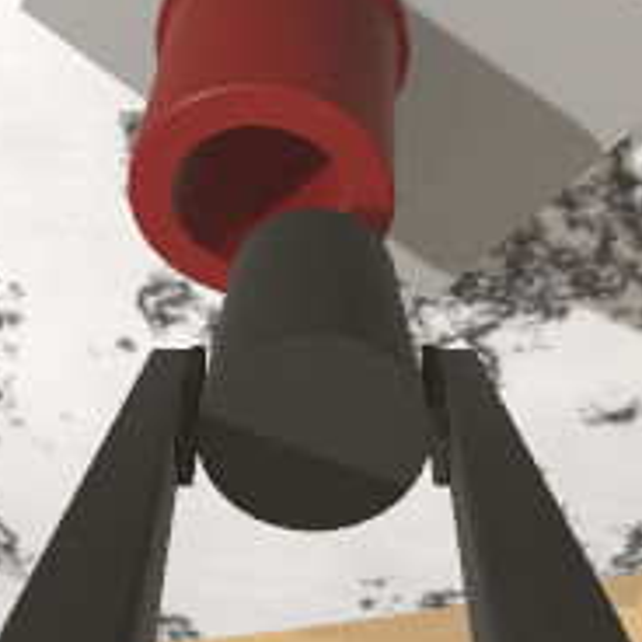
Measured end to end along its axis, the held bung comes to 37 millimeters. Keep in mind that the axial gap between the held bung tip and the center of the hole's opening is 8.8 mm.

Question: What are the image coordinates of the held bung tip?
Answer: x=313, y=283
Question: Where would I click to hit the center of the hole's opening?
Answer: x=260, y=200
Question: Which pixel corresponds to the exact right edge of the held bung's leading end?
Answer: x=395, y=291
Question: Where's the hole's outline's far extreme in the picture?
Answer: x=253, y=268
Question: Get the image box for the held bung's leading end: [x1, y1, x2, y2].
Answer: [230, 208, 396, 356]
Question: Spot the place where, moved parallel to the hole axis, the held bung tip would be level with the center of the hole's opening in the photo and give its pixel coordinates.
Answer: x=317, y=240
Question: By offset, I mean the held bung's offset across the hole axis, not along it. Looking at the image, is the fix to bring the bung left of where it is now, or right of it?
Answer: The fix is to bring it left.
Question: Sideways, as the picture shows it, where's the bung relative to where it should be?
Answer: Too far right
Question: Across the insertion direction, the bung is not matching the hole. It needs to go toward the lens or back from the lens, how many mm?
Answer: Toward the lens, 6 mm.
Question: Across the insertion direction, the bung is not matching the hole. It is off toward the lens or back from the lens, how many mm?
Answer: Back from the lens, 6 mm.
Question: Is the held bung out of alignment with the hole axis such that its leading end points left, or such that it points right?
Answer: left
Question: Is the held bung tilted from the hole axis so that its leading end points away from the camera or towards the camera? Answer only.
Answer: away
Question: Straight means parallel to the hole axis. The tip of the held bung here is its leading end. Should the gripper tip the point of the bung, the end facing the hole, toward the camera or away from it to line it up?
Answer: Toward the camera
